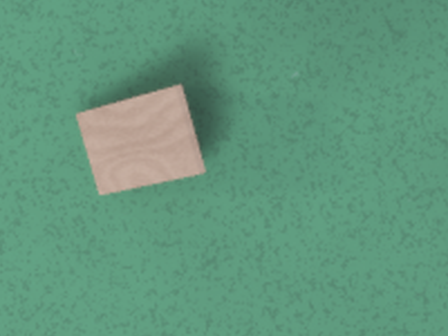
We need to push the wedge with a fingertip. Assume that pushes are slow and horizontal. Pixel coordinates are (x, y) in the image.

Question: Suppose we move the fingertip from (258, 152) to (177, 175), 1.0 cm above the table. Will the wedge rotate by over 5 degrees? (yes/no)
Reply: yes
